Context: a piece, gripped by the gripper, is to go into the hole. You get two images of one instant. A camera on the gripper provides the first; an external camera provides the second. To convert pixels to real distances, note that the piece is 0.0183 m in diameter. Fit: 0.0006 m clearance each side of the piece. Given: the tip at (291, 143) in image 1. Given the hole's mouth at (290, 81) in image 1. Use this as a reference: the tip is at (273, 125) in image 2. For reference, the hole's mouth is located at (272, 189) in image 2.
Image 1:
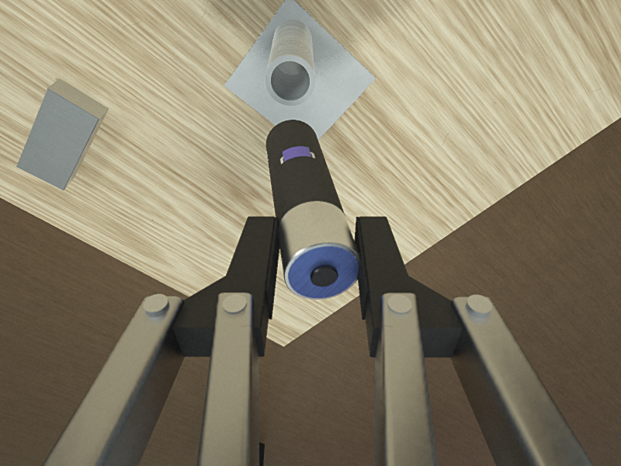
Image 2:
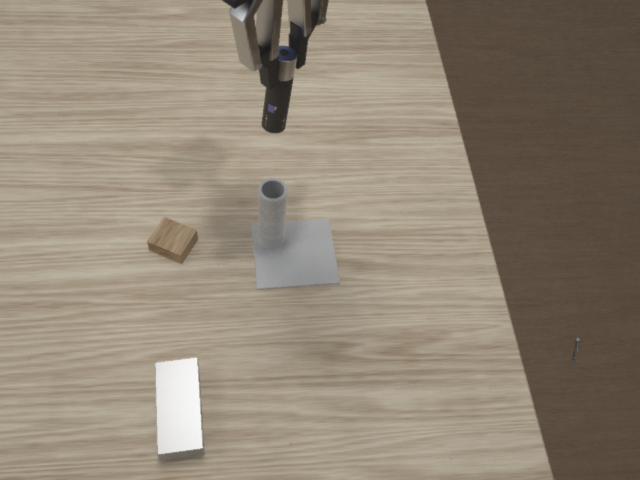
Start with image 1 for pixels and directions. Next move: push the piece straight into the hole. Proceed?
No. Tilt the piece's tail end 7° left, pivoting on its tip. Shift the piece 1.9 mm left and 3.5 mm away from the camera. Then slide it straight in.
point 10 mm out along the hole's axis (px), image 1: (289, 88)
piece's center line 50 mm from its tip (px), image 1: (313, 233)
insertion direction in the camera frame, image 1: [-0.02, -0.63, 0.77]
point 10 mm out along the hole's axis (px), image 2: (273, 182)
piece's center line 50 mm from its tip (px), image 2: (281, 71)
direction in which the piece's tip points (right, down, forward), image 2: [-0.17, 0.61, 0.77]
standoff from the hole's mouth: 74.0 mm
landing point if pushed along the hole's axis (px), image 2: (271, 185)
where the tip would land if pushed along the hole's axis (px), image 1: (294, 74)
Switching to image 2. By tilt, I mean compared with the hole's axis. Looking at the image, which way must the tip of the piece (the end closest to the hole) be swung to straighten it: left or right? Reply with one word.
right
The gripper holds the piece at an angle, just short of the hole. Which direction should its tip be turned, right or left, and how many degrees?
Right, 5 degrees
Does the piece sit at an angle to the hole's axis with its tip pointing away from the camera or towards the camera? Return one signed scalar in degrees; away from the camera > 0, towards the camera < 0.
-5
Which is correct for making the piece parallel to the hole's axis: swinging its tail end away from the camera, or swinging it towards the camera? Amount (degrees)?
towards, 5°
